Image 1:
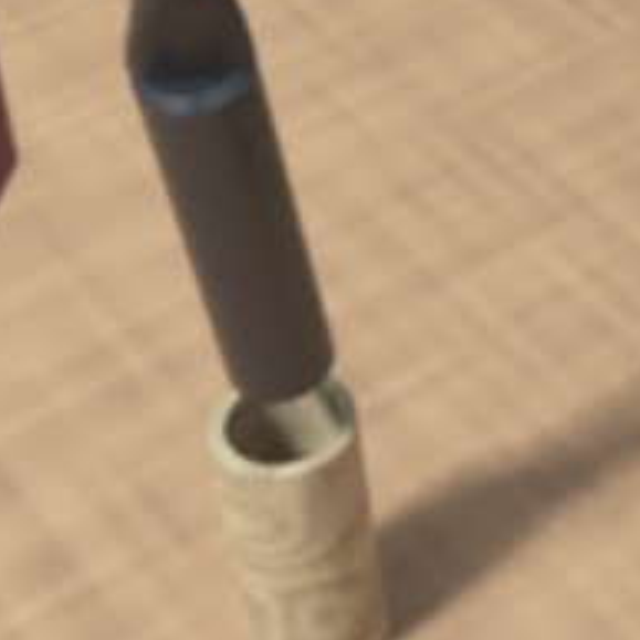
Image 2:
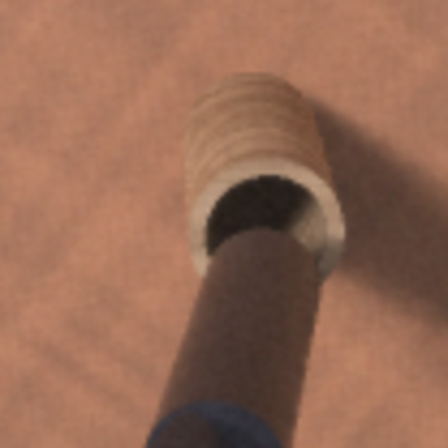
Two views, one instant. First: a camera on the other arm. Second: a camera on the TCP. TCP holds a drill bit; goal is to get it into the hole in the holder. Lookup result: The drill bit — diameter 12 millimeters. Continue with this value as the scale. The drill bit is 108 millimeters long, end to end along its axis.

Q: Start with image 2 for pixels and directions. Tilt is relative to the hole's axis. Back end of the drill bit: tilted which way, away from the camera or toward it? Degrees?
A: Toward the camera, 2°
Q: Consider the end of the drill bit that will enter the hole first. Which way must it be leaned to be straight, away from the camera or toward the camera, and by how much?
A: Toward the camera, 2°
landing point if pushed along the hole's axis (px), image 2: (258,250)
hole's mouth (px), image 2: (266,235)
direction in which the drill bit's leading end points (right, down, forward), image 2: [0.14, -0.51, 0.85]
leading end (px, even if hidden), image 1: (282,365)
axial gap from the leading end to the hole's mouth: 10 mm
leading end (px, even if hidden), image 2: (263,281)
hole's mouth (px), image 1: (282,421)
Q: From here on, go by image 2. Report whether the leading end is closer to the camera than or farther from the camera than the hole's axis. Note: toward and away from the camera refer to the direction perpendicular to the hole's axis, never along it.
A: farther
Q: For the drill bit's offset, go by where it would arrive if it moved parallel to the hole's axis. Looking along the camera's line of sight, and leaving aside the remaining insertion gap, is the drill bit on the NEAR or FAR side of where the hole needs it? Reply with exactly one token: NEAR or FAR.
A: FAR
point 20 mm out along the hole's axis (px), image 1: (260,293)
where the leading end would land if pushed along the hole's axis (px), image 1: (293,428)
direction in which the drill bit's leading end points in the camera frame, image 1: [0.01, 0.68, 0.73]
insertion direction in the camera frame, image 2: [0.00, -0.53, 0.85]
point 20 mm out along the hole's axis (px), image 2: (277,300)
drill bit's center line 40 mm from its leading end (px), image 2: (223,433)
